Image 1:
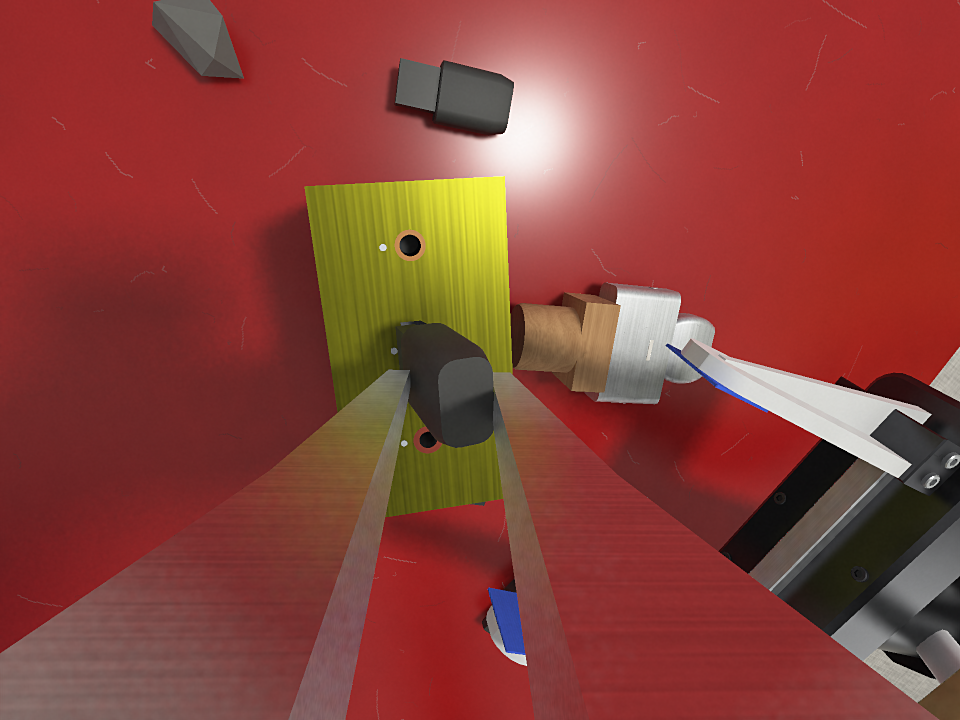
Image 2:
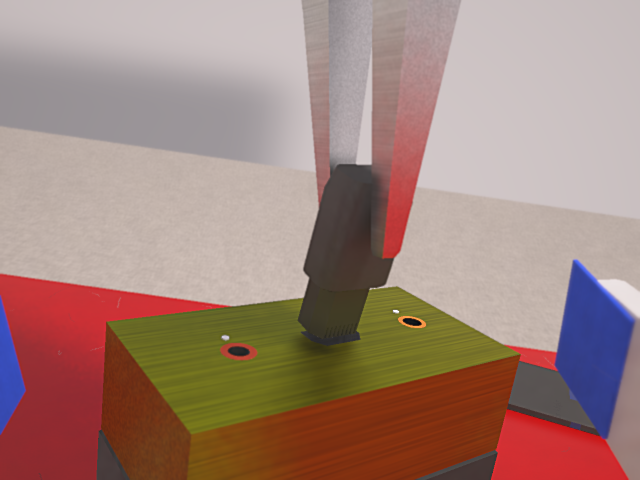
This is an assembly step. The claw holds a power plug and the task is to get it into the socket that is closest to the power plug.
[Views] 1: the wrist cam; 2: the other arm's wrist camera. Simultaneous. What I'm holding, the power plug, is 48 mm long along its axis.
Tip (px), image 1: [413, 351]
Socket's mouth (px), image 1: [419, 348]
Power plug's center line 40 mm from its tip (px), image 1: [455, 391]
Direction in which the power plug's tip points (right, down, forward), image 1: [-0.36, -0.25, 0.90]
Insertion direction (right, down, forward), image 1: [-0.19, -0.28, 0.94]
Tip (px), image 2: [329, 327]
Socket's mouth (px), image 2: [333, 335]
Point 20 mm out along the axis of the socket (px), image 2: [344, 270]
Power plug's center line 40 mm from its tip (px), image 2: [367, 202]
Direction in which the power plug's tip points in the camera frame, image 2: [-0.24, 0.88, 0.42]
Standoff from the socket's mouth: 1.7 mm
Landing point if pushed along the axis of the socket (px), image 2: [329, 332]
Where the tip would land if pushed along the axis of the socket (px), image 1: [413, 349]
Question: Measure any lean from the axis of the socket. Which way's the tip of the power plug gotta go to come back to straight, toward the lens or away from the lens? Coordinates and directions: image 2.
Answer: Toward
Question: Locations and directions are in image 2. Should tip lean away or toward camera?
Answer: toward
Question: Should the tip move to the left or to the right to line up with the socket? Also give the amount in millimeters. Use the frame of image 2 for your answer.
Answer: Right, 1.5 mm
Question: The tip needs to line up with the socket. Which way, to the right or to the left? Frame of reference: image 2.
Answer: Right
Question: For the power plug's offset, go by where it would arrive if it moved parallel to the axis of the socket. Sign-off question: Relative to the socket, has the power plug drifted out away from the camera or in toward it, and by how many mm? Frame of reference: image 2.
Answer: Out away from the camera, 1.4 mm
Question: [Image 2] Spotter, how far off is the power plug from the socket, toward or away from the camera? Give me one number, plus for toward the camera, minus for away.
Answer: -1.4 mm
